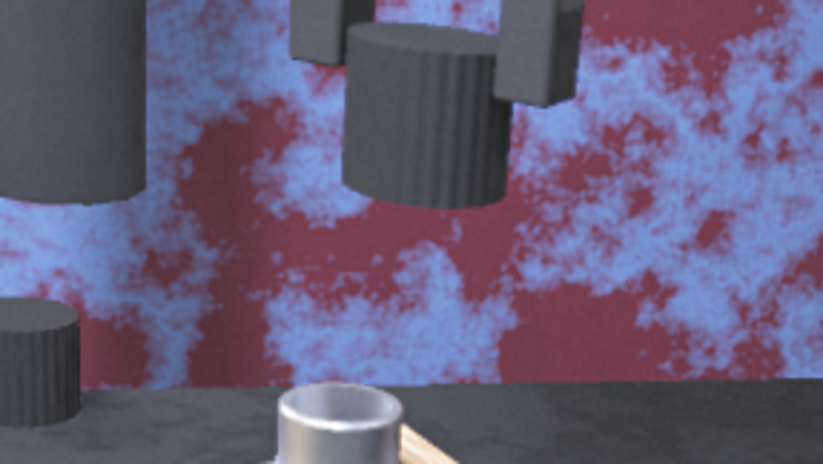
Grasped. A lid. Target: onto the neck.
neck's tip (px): (341, 403)
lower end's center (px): (424, 187)
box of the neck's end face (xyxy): [279, 381, 403, 425]
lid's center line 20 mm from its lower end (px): (432, 55)
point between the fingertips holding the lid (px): (431, 78)
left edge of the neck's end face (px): (279, 399)
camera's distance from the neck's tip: 26.9 cm
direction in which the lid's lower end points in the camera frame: [-0.12, 0.90, 0.42]
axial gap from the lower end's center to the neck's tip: 29.1 mm
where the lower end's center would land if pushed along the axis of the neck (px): (412, 365)

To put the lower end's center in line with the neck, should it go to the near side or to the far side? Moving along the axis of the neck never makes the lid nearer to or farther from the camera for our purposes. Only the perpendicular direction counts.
near side
